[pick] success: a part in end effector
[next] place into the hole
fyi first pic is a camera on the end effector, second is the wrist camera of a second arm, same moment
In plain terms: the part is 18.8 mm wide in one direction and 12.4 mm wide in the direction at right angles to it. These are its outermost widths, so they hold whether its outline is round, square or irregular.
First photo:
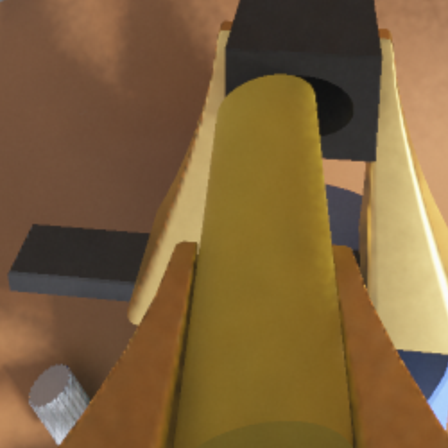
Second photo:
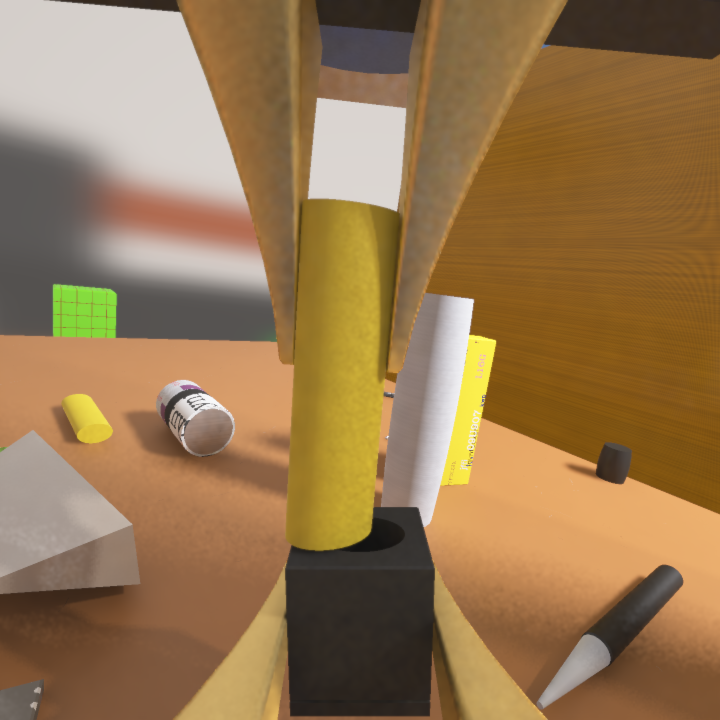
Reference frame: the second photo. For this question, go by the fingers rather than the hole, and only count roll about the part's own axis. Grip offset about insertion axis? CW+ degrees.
-25°

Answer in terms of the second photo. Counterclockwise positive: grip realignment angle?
-25°

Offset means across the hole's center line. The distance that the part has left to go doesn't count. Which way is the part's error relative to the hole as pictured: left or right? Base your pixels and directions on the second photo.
Left

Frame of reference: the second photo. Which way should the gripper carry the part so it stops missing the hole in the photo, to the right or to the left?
It should carry it to the right.

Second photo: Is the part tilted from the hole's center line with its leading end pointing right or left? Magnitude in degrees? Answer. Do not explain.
5 degrees left

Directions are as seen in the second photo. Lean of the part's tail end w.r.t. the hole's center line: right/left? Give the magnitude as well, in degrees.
5 degrees right

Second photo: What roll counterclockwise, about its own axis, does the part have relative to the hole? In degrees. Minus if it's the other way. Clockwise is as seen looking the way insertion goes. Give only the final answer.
25

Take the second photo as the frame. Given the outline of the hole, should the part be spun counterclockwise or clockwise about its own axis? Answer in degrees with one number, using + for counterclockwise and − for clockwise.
-25
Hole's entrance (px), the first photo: (301, 107)
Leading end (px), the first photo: (265, 108)
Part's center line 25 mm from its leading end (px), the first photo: (264, 200)
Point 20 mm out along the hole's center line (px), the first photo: (296, 176)
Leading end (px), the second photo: (329, 530)
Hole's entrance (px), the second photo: (360, 533)
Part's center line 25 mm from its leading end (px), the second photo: (337, 416)
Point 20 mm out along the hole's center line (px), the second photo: (360, 443)
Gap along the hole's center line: 0.8 mm
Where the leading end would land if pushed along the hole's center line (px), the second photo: (329, 533)
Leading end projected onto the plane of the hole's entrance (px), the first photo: (265, 106)

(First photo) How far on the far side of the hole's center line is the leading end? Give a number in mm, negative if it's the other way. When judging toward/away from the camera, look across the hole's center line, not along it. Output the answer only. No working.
0.8

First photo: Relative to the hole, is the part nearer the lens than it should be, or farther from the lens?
Farther
